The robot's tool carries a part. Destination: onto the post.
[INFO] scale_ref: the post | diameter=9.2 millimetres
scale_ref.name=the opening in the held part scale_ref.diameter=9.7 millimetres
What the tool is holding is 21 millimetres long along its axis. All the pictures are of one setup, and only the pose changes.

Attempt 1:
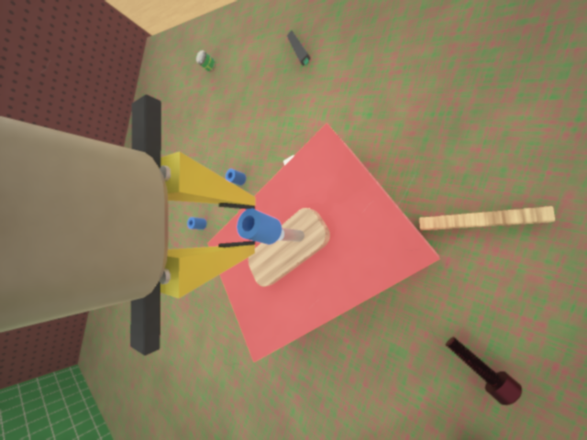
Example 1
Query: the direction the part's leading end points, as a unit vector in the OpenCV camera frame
[0.52, 0.23, 0.82]

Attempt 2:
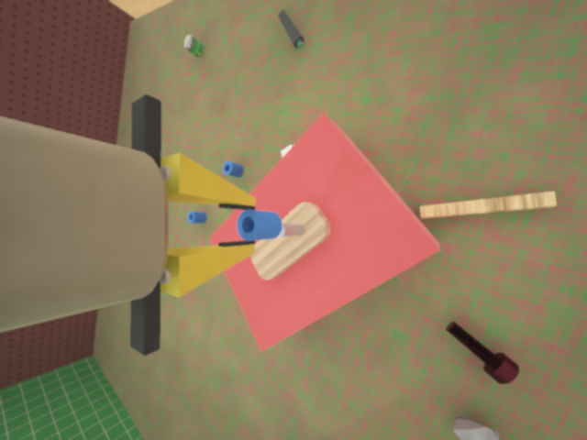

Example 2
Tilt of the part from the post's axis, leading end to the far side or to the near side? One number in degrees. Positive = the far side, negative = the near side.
0.0

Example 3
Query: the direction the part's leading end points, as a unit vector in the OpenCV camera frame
[0.54, 0.00, 0.84]

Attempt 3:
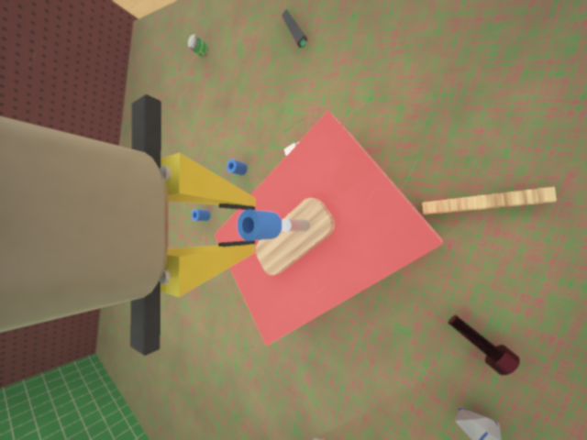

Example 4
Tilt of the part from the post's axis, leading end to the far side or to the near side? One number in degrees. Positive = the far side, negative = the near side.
0.0

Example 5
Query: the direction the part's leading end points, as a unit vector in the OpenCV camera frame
[0.54, 0.00, 0.84]

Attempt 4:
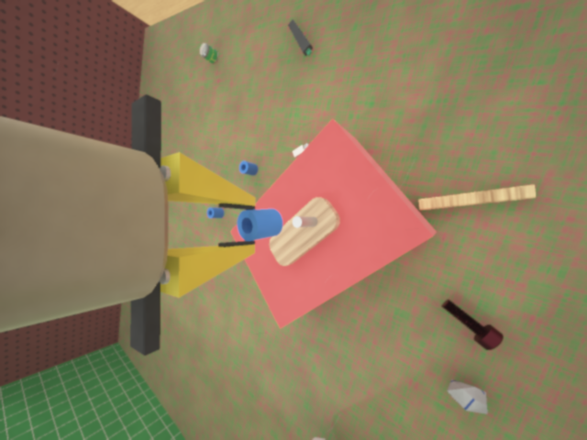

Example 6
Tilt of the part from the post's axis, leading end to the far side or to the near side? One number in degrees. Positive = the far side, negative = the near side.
-4.4

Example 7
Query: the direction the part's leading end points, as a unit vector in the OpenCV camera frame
[0.62, -0.10, 0.78]

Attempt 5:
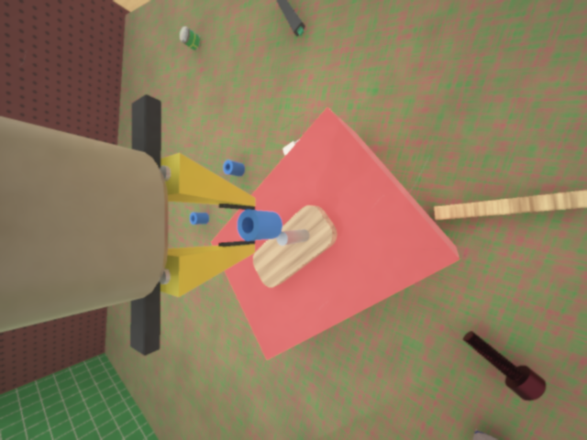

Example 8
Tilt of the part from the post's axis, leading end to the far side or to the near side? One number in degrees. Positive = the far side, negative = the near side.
0.0

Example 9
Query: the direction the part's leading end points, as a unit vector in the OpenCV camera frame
[0.57, 0.00, 0.82]

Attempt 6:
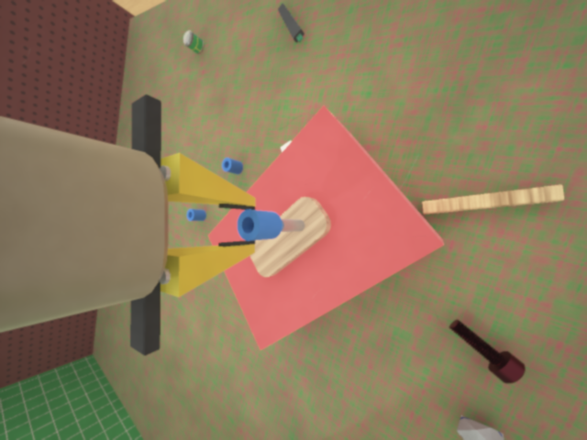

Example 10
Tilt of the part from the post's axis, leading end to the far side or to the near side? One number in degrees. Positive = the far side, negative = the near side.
-0.3

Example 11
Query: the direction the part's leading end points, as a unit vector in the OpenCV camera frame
[0.55, 0.00, 0.84]

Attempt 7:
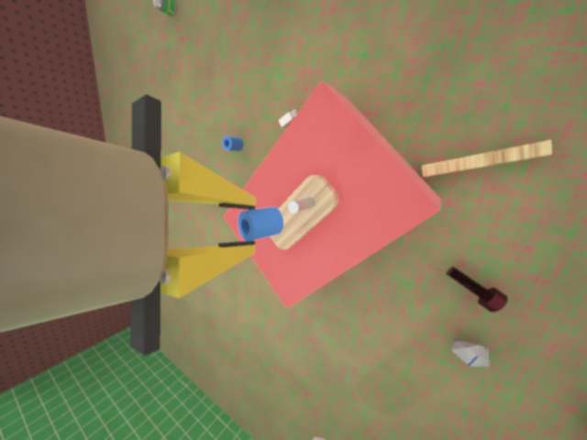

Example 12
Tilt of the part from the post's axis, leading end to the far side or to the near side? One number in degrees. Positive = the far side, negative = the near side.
-15.7

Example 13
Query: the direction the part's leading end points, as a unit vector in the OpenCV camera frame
[0.75, -0.18, 0.63]

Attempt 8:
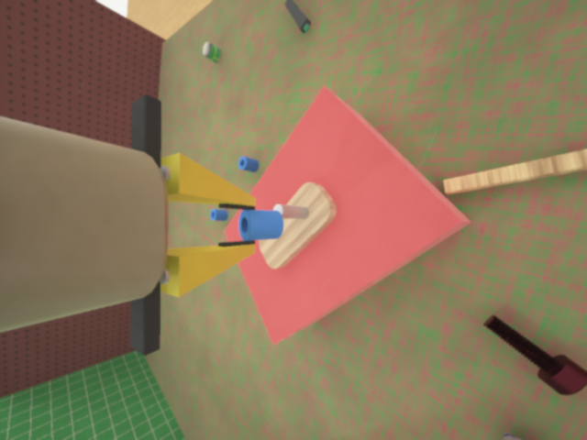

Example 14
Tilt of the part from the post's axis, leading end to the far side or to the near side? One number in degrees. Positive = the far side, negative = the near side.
-12.8

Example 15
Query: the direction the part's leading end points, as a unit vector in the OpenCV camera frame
[0.81, -0.02, 0.58]
